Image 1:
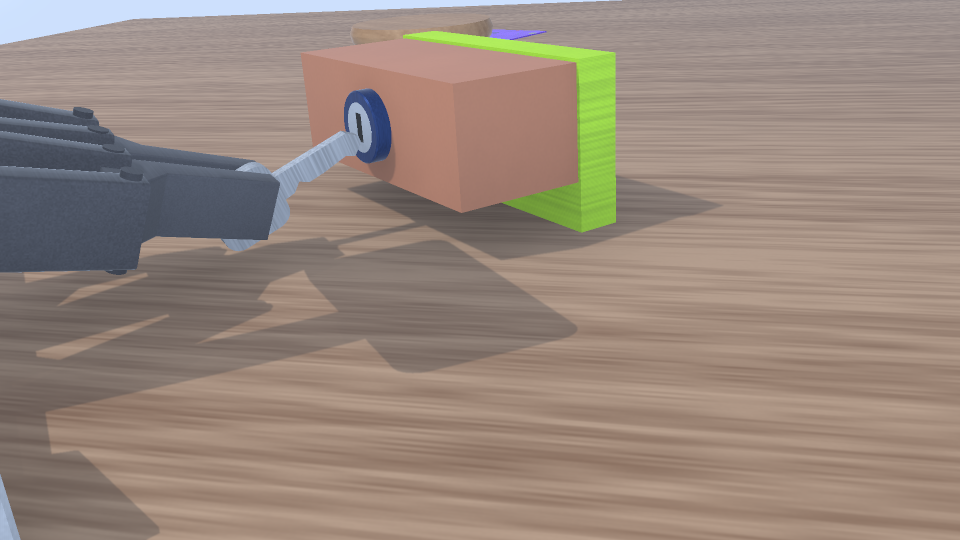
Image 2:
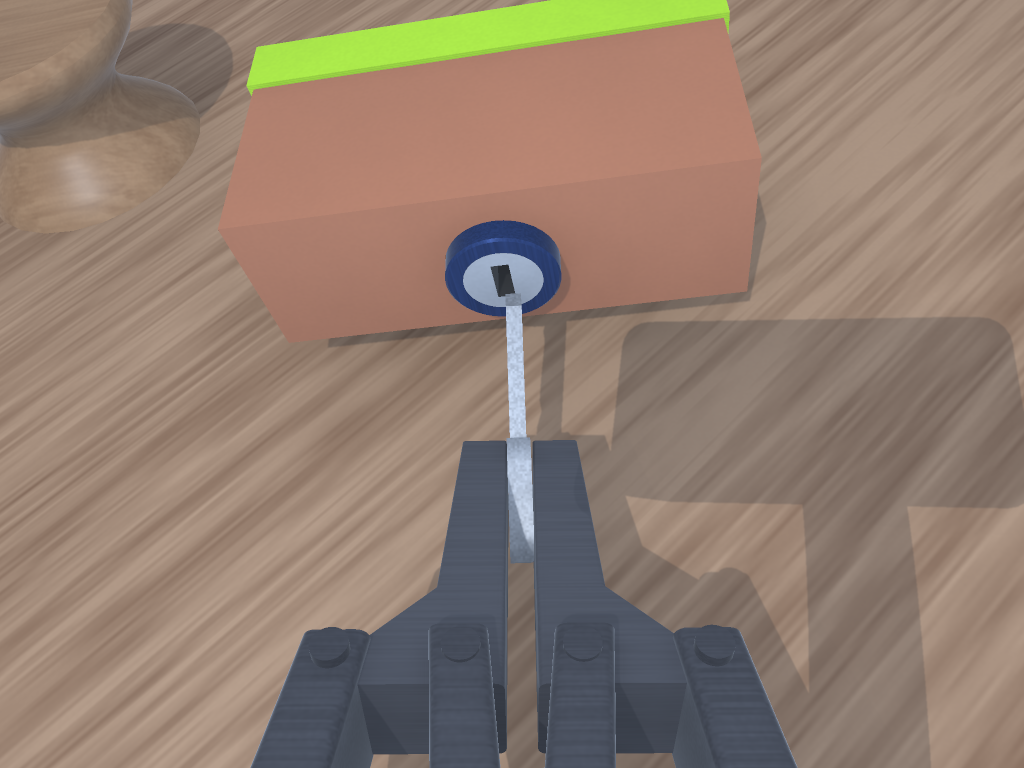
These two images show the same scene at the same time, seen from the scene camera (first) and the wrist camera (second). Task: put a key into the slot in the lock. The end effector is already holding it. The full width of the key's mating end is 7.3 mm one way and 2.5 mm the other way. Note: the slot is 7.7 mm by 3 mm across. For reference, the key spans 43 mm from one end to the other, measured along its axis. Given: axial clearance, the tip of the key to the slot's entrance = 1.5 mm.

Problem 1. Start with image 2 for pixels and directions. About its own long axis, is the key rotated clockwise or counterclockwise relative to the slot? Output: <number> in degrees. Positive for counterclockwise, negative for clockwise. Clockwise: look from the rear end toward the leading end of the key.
-8

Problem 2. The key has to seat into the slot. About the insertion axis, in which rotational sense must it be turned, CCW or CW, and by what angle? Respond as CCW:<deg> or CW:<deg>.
CCW:8

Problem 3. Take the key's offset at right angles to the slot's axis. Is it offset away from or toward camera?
Away

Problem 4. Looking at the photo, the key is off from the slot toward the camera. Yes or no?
No

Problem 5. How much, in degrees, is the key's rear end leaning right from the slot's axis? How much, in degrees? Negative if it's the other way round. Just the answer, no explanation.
1

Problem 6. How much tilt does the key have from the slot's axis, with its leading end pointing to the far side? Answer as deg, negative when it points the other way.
-21

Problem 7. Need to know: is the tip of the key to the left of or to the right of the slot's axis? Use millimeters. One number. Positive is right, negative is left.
1.6

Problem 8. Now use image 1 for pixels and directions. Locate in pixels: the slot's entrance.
(359, 127)

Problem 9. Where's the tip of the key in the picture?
(357, 137)

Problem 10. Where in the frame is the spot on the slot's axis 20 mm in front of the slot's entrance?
(288, 141)

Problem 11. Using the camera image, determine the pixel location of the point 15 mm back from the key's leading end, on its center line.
(309, 167)

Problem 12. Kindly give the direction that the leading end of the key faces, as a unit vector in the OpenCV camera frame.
[0.77, -0.55, 0.31]

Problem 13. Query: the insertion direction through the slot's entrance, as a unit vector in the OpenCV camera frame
[0.83, -0.25, 0.50]

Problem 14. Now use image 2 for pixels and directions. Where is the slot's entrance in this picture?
(503, 281)

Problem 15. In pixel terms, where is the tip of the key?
(513, 295)

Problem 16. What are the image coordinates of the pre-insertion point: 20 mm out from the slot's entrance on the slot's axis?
(504, 380)

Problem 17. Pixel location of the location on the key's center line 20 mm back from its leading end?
(517, 413)

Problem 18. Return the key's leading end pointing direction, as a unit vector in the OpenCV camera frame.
[-0.03, -0.97, 0.23]

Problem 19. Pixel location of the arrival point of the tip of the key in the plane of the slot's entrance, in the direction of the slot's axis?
(513, 288)

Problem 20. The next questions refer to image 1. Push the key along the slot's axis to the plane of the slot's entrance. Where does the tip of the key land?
(362, 136)

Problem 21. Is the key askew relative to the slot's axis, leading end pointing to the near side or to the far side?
Near side

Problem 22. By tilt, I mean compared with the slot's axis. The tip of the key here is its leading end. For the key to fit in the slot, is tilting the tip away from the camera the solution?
Yes

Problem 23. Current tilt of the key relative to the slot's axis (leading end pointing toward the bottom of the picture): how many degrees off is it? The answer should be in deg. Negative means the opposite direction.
-20

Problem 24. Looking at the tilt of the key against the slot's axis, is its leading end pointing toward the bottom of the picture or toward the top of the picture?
Up
